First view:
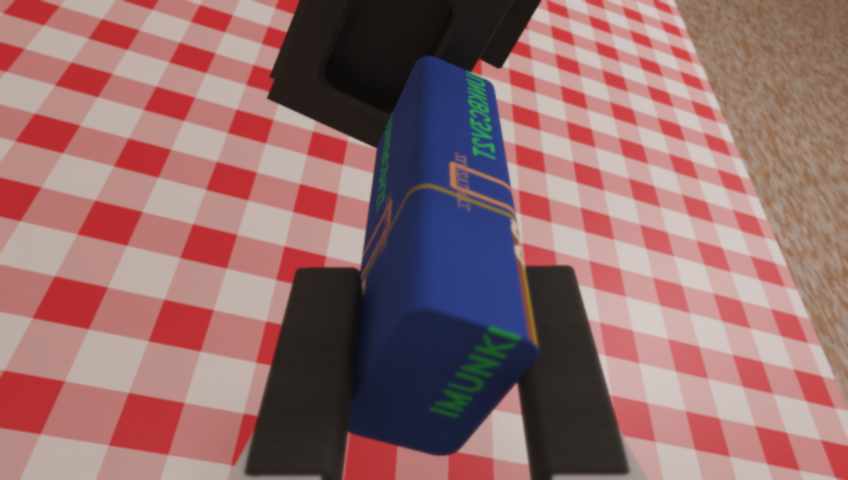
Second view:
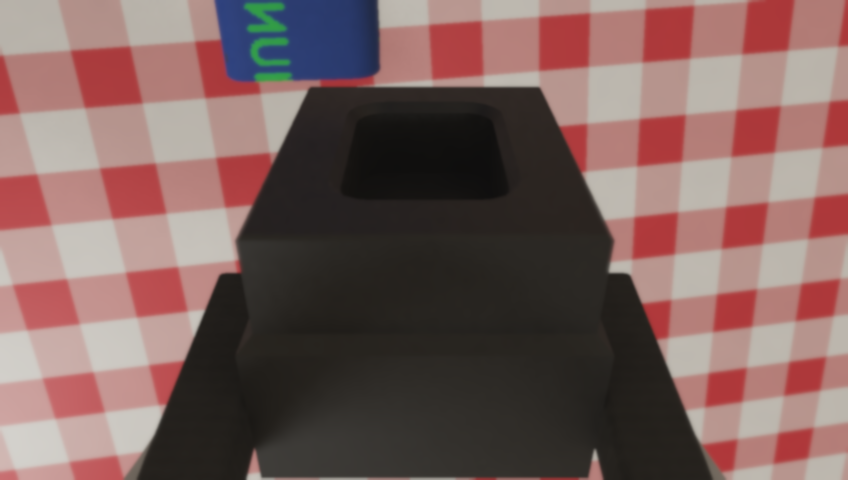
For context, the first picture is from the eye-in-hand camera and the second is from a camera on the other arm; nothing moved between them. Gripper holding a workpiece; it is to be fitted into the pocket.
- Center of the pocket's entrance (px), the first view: (386, 47)
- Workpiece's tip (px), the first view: (433, 122)
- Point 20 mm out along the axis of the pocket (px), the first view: (379, 92)
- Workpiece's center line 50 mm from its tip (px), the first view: (433, 316)
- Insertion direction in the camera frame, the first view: [0.01, -0.60, 0.80]
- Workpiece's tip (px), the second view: (312, 52)
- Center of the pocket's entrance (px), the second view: (424, 142)
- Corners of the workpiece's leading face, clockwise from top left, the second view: (260, 31), (379, 29), (380, 79), (221, 83)
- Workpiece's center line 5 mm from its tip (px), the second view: (307, 6)
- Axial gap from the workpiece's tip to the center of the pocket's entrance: 0.0088 m
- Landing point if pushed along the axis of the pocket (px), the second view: (319, 125)
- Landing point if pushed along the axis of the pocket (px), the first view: (433, 101)
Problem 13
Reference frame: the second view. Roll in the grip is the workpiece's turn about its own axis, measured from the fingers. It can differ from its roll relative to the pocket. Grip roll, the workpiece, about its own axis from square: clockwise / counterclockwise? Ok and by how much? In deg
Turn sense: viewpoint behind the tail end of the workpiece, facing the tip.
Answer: Clockwise, 25 degrees
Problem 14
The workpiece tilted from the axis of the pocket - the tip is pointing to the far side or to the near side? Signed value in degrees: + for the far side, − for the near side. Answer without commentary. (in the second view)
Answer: -2
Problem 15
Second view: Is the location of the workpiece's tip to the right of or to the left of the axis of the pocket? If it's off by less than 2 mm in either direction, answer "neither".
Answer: Left
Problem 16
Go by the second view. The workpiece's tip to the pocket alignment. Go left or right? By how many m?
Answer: Right, 0.0124 m
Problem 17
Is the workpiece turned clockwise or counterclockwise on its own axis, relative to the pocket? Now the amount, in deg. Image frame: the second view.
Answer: Counterclockwise, 4 degrees
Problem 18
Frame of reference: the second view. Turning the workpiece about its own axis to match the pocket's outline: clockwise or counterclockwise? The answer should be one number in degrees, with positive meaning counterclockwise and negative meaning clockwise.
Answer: -4
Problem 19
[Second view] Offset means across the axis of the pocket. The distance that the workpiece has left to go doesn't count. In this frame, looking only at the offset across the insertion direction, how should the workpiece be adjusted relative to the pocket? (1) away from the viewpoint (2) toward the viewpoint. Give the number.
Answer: 2
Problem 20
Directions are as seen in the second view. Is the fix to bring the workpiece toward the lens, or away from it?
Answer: Toward the lens, 6.6 mm.
